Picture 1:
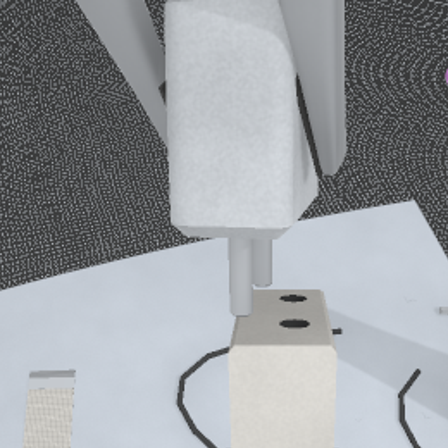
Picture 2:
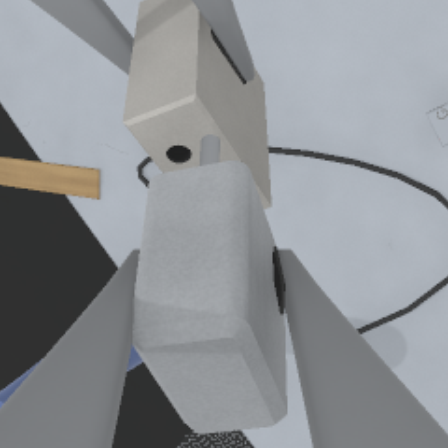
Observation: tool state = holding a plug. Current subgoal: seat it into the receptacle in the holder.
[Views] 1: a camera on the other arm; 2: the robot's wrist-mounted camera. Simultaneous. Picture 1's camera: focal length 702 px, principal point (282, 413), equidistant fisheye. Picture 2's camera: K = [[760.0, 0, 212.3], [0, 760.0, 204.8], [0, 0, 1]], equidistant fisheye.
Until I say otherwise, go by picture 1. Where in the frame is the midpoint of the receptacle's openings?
(293, 310)

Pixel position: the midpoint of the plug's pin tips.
(252, 298)

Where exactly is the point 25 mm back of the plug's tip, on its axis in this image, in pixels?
(251, 175)

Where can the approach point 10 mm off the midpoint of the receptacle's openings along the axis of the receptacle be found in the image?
(294, 263)

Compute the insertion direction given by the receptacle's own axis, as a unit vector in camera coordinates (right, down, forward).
[0.00, 0.91, 0.41]

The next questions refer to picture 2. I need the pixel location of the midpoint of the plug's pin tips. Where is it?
(221, 169)

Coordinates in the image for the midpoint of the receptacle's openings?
(197, 178)

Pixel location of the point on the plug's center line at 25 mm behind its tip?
(218, 250)

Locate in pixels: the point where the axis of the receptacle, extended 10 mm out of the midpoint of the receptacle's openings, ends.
(196, 209)

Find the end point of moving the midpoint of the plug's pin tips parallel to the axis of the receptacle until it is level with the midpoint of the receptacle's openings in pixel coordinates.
(221, 159)

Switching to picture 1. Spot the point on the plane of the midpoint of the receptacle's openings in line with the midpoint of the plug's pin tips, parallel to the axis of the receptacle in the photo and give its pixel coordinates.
(252, 314)

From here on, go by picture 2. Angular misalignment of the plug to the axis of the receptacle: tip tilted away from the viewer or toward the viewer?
away

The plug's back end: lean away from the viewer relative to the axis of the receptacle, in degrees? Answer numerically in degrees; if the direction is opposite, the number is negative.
-3.0

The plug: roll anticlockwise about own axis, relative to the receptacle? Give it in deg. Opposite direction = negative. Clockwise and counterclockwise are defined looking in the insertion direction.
-10.3

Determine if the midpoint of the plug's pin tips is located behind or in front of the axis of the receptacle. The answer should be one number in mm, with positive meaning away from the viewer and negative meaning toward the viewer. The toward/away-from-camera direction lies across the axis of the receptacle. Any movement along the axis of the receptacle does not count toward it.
-6.8

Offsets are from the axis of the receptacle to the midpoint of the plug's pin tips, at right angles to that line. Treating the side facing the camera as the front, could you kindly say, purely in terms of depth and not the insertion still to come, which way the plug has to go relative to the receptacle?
Toward the back

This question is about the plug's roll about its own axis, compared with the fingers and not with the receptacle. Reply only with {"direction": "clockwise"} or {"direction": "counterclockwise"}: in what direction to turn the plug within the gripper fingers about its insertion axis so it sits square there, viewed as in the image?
{"direction": "clockwise"}

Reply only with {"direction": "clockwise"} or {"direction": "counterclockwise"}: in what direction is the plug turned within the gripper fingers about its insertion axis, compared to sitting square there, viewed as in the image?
{"direction": "counterclockwise"}

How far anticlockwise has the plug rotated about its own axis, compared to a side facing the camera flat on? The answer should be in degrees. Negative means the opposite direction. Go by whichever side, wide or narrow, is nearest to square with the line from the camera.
+17.3

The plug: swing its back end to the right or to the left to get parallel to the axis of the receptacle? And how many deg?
right, 1.6°

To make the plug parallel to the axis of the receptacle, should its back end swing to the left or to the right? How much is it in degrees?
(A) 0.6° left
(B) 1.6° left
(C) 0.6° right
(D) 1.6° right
D
